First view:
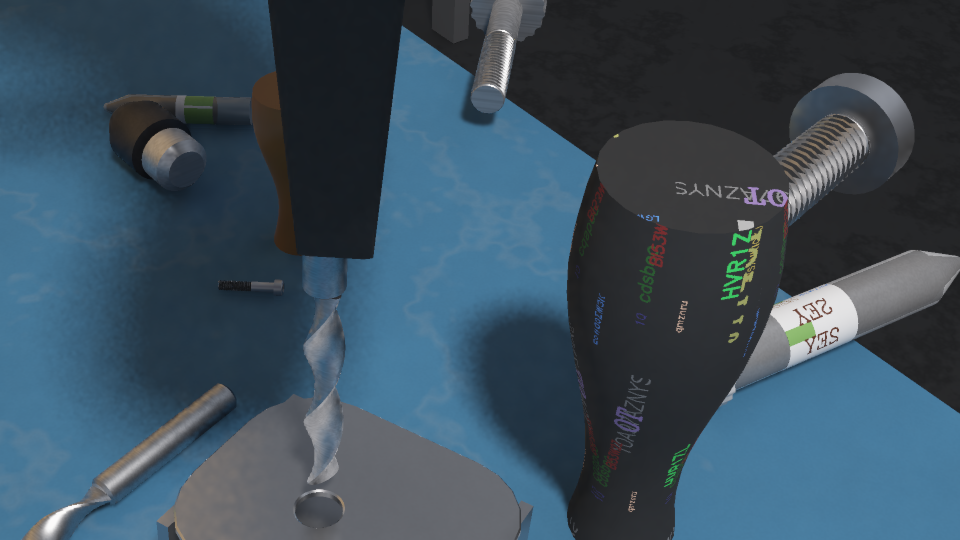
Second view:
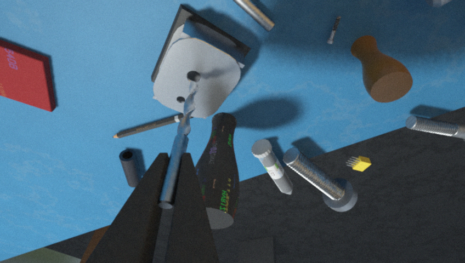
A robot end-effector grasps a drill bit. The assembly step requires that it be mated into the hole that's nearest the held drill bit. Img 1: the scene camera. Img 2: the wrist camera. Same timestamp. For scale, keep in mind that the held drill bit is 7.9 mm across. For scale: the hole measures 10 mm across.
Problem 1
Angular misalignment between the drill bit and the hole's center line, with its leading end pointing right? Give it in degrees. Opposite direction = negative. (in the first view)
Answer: 1
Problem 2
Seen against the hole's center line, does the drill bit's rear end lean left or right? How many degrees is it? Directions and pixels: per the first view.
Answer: Left, 1°
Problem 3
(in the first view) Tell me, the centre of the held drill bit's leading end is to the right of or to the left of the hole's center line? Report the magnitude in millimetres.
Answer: Right, 0.7 mm
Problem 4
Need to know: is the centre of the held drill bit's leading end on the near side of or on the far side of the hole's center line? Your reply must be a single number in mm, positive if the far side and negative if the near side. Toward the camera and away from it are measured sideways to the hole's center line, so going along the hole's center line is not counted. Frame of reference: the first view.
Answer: 1.8
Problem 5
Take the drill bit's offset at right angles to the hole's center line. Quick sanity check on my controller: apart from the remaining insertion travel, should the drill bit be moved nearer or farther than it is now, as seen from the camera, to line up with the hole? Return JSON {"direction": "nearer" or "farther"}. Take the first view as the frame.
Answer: {"direction": "nearer"}
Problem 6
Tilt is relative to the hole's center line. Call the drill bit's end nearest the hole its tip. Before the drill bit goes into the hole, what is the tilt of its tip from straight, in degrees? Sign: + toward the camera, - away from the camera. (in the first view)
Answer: -3°
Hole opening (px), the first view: x=319, y=508
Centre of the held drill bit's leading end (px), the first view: x=323, y=474
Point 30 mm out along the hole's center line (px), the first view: x=321, y=401
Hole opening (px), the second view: x=193, y=76
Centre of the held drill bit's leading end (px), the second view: x=195, y=84
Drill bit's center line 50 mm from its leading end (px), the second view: x=182, y=137
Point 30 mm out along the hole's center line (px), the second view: x=189, y=104
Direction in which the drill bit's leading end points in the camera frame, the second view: [0.04, -0.74, 0.67]
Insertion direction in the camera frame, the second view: [0.00, -0.75, 0.66]
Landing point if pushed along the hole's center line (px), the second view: x=196, y=77
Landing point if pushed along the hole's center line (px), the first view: x=322, y=502
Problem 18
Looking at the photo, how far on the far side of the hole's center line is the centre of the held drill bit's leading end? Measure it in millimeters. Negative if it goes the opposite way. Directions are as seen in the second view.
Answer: 0.1
